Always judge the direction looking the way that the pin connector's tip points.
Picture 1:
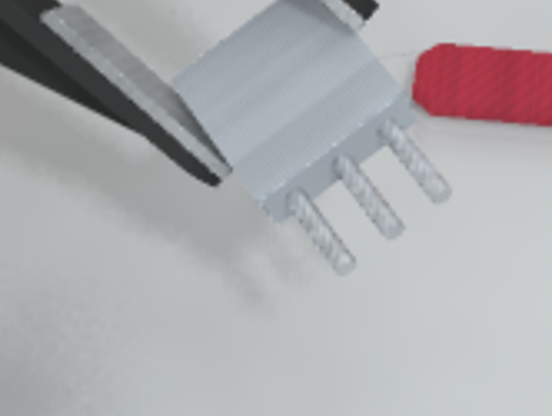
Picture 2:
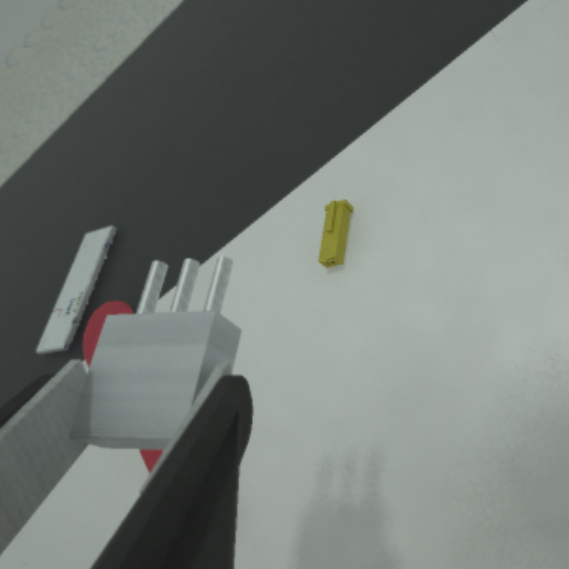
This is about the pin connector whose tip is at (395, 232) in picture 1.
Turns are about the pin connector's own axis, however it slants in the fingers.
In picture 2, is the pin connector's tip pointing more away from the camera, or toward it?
Away
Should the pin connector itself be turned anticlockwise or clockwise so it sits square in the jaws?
Clockwise
